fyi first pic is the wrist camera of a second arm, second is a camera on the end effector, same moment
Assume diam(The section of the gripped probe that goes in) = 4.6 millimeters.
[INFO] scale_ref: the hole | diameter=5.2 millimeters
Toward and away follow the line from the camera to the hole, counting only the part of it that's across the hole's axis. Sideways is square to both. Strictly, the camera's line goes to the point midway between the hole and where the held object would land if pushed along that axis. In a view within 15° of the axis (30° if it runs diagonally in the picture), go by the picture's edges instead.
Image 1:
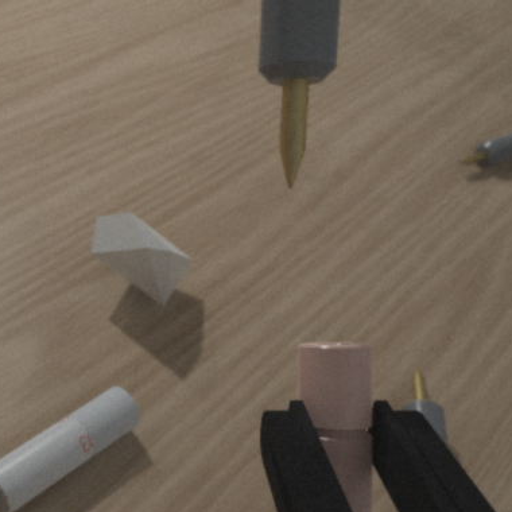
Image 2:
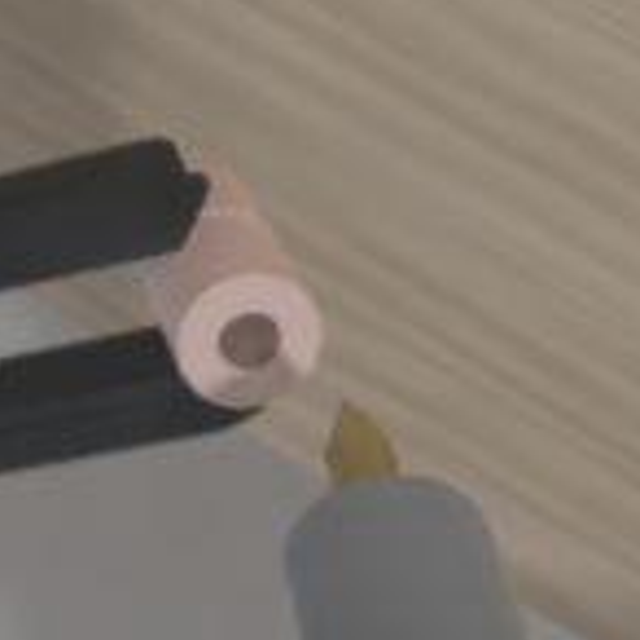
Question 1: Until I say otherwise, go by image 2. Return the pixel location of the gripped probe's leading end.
(345, 403)
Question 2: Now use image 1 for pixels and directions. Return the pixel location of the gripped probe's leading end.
(290, 188)
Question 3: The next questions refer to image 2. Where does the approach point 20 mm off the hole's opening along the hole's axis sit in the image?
(306, 449)
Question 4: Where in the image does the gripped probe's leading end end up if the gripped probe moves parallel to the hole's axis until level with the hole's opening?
(261, 259)
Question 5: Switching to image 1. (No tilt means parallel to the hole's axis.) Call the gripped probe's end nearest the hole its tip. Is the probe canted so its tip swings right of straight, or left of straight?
Left
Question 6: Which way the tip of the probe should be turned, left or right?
It should be turned to the right.
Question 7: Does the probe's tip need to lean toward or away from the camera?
It needs to lean toward the camera.
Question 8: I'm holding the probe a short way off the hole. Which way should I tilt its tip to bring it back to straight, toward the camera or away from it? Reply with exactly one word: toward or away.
toward
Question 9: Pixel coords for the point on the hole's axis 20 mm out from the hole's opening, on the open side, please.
(334, 230)
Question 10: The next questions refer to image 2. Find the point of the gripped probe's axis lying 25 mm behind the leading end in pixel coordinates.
(398, 601)
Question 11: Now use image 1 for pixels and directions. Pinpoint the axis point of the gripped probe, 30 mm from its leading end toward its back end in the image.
(299, 13)
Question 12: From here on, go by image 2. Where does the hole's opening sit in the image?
(250, 343)
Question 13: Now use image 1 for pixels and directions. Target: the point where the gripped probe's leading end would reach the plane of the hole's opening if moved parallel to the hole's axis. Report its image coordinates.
(290, 343)
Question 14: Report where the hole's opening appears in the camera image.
(334, 344)
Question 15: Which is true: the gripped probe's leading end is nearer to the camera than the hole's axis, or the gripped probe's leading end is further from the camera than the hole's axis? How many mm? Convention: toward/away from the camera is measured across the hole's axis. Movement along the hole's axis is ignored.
Further, 1 mm
